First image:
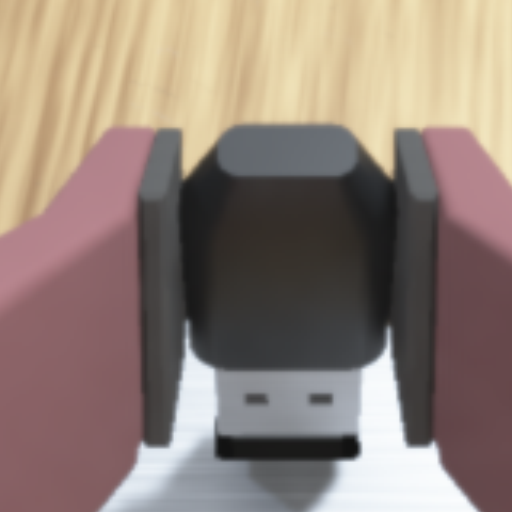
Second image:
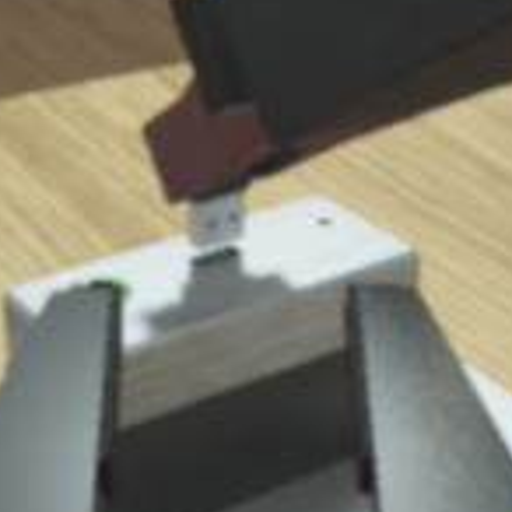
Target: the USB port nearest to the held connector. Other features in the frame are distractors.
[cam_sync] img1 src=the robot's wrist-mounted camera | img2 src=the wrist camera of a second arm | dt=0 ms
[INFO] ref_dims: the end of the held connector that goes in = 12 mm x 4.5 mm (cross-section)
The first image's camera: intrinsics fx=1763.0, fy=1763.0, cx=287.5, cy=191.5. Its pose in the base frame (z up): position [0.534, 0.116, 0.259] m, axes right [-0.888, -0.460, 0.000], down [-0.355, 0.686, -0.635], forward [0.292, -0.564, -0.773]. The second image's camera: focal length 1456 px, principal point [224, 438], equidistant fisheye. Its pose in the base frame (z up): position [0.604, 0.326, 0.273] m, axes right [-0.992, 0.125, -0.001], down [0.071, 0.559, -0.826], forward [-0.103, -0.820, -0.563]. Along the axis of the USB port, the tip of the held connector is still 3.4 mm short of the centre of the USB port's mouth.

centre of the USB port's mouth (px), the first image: [287, 434]
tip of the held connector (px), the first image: [288, 413]
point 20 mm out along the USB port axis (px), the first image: [287, 298]
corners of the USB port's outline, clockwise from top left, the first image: [215, 409], [359, 409], [361, 460], [213, 460]
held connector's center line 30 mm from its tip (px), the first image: [287, 189]
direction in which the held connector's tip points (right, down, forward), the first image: [0.00, 0.63, 0.77]
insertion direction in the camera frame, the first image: [0.00, 0.63, 0.77]
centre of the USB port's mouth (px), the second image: [216, 255]
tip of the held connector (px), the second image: [216, 241]
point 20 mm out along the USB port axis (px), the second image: [216, 171]
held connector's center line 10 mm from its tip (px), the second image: [216, 199]
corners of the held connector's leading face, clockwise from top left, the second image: [187, 244], [233, 230], [245, 238], [199, 252]
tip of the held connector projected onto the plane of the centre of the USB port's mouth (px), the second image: [216, 255]
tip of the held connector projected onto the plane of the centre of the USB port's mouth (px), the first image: [288, 434]
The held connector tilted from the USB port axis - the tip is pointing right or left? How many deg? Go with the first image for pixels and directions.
0°
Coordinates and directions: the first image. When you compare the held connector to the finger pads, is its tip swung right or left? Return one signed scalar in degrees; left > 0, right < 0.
0
